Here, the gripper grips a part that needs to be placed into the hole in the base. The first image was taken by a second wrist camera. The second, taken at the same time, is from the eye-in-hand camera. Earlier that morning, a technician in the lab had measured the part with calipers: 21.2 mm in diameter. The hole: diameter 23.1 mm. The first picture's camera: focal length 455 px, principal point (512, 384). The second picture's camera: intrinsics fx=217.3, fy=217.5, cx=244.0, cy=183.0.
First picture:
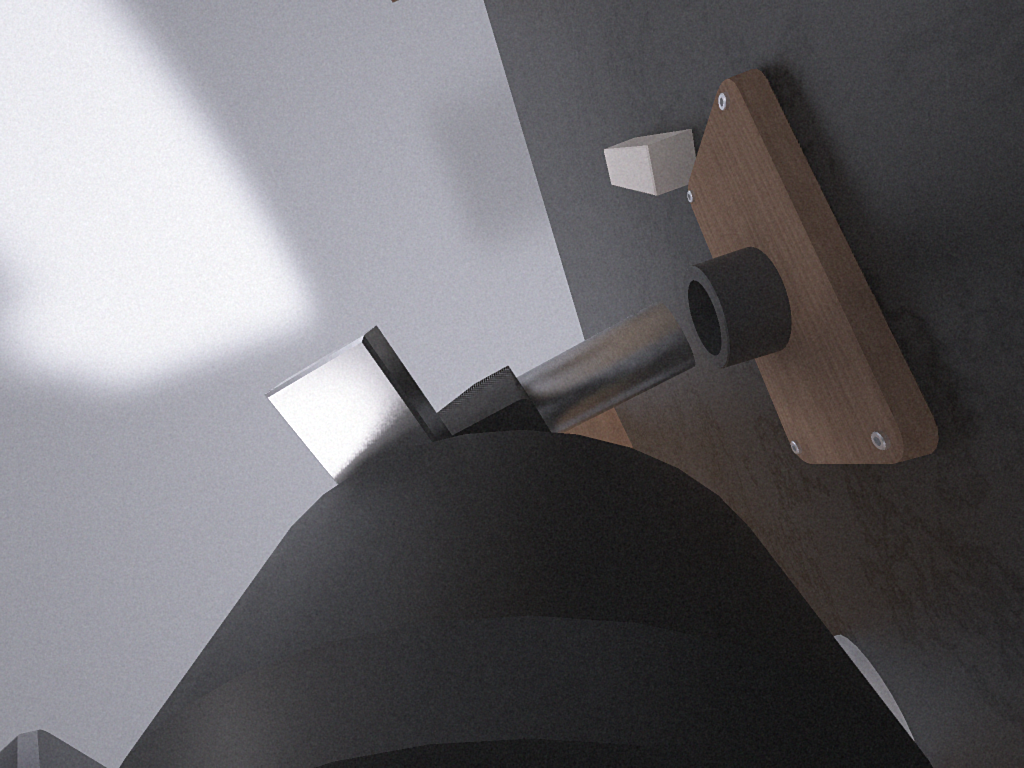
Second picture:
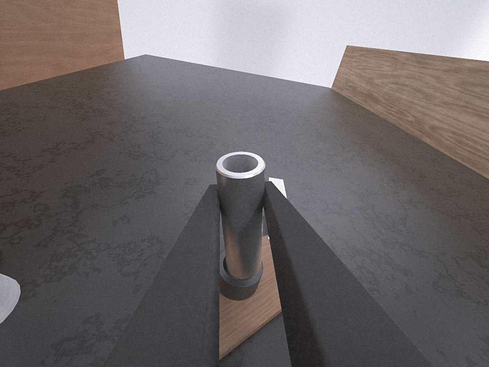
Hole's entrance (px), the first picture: (703, 318)
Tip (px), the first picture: (675, 334)
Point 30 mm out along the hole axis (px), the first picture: (604, 350)
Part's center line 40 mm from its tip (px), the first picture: (550, 399)
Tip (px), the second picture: (243, 262)
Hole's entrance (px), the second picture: (240, 264)
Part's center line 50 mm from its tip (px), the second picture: (241, 200)
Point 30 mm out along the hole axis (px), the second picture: (248, 233)
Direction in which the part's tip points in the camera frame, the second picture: [0.02, 0.81, 0.59]
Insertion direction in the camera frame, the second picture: [-0.17, 0.81, 0.56]
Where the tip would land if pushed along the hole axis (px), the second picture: (241, 272)
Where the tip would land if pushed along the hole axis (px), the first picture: (712, 322)
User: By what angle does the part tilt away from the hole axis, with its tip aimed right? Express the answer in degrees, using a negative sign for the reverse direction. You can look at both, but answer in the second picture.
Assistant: 10
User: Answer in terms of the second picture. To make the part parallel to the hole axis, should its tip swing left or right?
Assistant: Left
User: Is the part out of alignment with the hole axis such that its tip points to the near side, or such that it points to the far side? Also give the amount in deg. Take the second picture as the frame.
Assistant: Far side, 4°
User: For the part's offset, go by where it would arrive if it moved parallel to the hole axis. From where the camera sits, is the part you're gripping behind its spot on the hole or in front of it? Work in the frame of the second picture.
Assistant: In front
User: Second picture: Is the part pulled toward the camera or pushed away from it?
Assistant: pulled
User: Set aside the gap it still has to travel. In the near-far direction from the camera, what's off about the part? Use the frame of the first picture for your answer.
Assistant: It's too near the camera.
